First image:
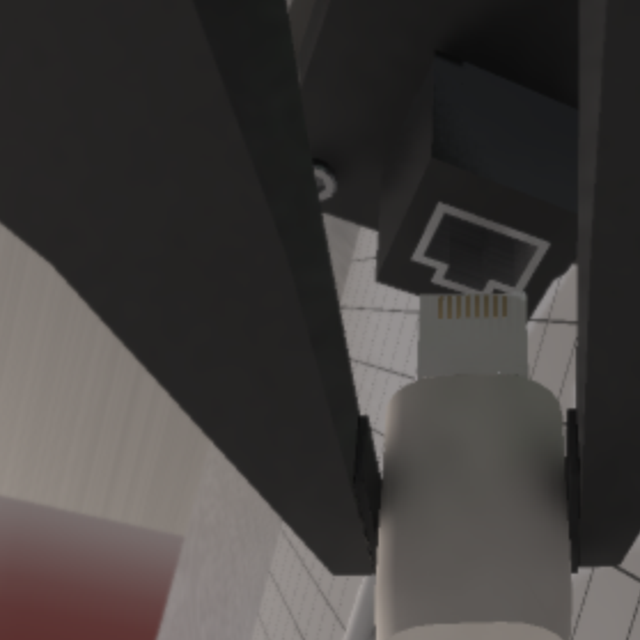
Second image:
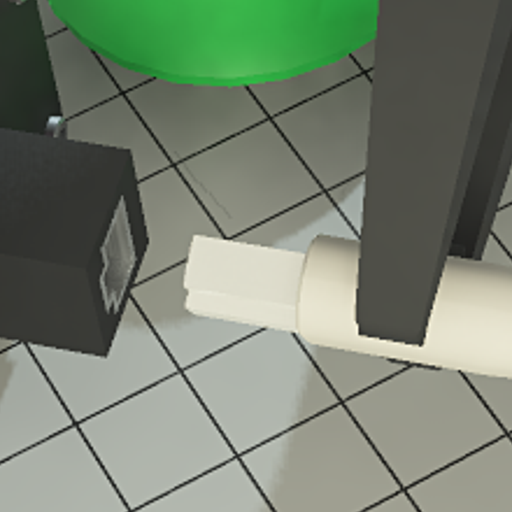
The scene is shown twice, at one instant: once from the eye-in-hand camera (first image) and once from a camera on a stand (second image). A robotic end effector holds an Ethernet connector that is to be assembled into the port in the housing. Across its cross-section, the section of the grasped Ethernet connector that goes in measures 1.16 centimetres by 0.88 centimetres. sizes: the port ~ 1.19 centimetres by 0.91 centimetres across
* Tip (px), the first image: (474, 315)
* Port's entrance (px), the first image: (480, 251)
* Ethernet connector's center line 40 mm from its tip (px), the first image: (474, 616)
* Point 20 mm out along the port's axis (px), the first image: (481, 375)
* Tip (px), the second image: (197, 268)
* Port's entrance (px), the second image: (118, 254)
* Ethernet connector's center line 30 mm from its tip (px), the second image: (428, 308)
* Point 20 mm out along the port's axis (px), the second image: (269, 281)
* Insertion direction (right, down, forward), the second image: [-0.97, -0.18, 0.19]
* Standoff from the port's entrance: 11 mm
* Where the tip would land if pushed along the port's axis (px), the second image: (117, 254)
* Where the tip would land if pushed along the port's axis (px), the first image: (474, 251)

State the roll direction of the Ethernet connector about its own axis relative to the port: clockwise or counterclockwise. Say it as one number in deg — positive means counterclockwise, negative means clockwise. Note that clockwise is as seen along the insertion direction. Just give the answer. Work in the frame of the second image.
26

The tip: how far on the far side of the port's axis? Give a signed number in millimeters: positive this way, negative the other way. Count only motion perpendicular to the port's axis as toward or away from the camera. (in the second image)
-1

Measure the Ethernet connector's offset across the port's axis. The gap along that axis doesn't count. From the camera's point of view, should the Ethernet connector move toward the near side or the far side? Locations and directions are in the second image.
Toward the far side.

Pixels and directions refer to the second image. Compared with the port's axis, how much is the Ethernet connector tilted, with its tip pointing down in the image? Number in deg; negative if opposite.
0
